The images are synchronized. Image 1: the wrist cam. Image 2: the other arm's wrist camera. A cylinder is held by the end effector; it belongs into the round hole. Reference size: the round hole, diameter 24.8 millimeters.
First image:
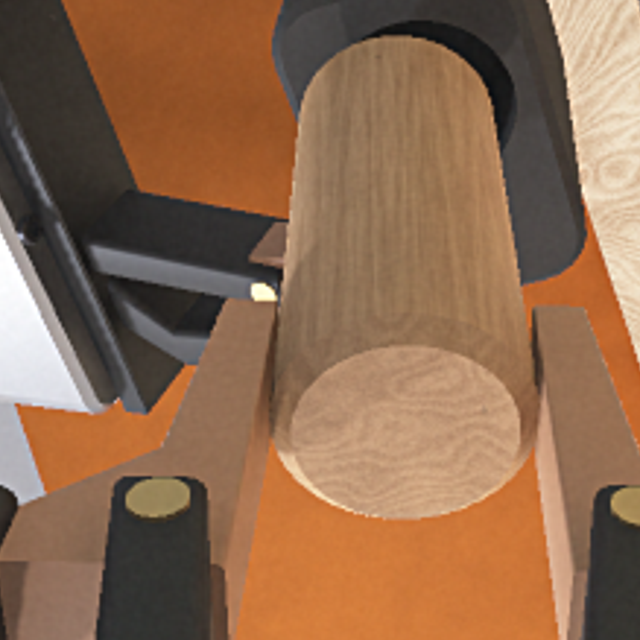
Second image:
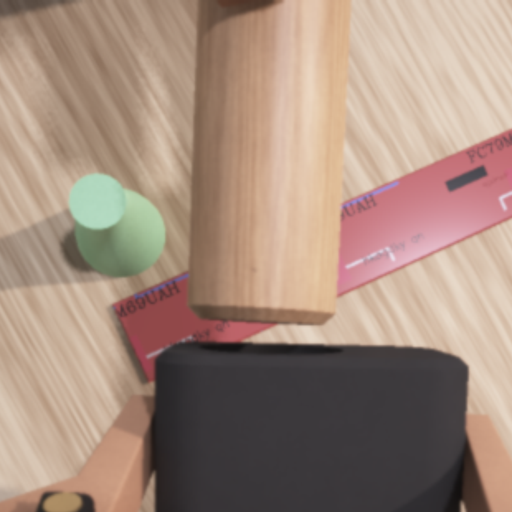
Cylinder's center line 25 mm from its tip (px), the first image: (399, 222)
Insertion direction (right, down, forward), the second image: [-0.03, 0.99, 0.14]
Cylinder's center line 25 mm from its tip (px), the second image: (268, 169)
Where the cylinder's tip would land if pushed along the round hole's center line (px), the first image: (398, 101)
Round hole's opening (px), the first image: (422, 108)
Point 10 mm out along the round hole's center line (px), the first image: (419, 144)
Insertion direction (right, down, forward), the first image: [0.02, -0.54, 0.84]
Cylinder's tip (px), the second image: (261, 322)
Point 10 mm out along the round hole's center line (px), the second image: (272, 289)

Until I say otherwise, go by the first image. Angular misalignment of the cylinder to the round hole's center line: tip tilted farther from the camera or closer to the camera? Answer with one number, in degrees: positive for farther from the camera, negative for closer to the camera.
-0.2
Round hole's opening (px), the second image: (271, 348)
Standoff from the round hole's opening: 0.45 cm
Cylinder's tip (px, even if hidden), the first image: (396, 117)

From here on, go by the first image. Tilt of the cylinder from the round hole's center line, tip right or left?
Left

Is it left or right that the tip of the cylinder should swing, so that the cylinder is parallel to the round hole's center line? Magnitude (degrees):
3.6 deg right

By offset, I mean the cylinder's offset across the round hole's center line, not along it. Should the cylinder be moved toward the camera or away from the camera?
away from the camera

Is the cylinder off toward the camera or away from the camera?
toward the camera
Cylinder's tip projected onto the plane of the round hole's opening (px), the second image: (261, 349)

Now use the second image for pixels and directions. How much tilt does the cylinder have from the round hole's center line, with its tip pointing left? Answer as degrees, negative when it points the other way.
+1.5
